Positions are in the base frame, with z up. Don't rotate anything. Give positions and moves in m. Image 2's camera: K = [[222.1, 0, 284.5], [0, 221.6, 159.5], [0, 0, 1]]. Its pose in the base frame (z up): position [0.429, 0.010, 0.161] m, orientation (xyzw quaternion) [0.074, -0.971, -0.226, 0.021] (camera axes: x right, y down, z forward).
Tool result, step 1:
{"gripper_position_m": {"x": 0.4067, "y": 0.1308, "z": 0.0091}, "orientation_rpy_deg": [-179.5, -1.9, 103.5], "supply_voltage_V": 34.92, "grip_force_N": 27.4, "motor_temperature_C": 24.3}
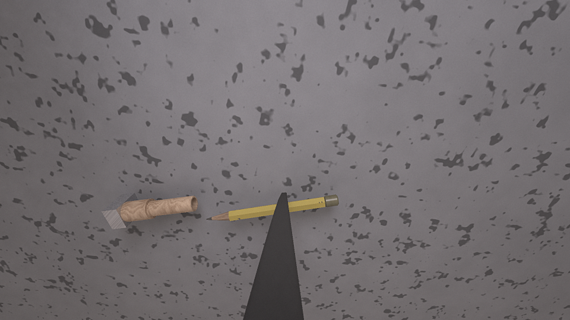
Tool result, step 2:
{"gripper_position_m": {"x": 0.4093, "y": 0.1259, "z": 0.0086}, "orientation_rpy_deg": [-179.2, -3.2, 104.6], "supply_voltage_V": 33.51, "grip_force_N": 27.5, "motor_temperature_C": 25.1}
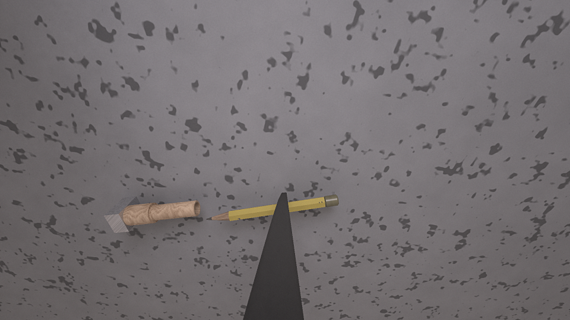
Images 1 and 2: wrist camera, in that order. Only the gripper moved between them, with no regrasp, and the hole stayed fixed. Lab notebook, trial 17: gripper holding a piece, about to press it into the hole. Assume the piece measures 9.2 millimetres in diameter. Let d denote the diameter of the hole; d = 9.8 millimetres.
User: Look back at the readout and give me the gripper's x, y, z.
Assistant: {"x": 0.4093, "y": 0.1259, "z": 0.0086}
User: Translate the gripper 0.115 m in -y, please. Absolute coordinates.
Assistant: {"x": 0.4093, "y": 0.0109, "z": 0.0086}
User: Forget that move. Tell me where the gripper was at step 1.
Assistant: {"x": 0.4067, "y": 0.1308, "z": 0.0091}
